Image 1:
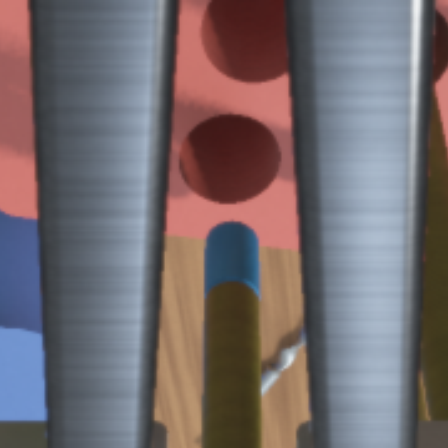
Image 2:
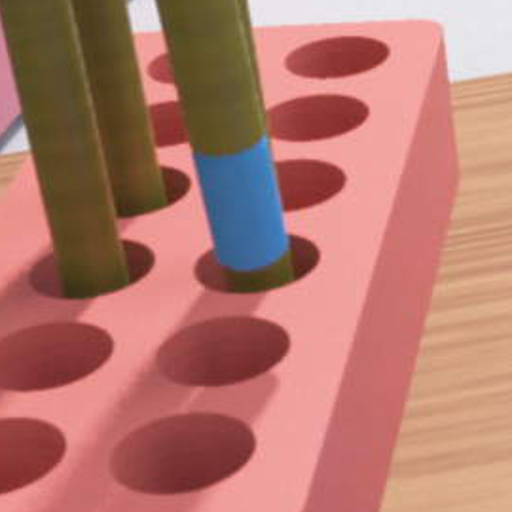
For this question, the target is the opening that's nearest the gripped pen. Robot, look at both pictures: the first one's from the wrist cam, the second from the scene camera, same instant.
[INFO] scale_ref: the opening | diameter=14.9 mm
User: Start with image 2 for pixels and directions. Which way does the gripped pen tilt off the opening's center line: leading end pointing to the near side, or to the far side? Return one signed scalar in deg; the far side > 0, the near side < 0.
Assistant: 2

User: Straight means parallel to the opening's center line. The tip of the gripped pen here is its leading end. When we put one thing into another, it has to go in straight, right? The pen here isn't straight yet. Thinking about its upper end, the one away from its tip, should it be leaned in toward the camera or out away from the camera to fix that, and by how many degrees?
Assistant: Out away from the camera, 2 degrees.

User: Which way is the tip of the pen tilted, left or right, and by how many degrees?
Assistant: Right, 2 degrees

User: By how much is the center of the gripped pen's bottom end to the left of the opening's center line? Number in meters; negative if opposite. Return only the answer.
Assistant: -0.0050

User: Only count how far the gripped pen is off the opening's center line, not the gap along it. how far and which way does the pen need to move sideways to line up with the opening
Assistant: 5.0 mm left
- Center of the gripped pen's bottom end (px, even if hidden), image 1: (231, 239)
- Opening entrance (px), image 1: (229, 160)
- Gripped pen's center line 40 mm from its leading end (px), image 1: (231, 437)
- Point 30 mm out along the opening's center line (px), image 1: (240, 302)
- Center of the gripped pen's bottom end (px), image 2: (253, 256)
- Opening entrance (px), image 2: (222, 350)
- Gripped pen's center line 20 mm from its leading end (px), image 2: (215, 86)
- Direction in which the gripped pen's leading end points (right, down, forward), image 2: [0.11, 0.81, 0.58]
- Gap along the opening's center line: 0.0110 m
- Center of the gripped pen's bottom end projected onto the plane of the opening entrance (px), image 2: (269, 345)
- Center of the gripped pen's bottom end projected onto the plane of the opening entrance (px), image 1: (228, 190)

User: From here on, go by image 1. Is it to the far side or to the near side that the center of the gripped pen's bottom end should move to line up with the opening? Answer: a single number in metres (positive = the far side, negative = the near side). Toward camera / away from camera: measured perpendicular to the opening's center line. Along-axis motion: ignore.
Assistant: -0.0050
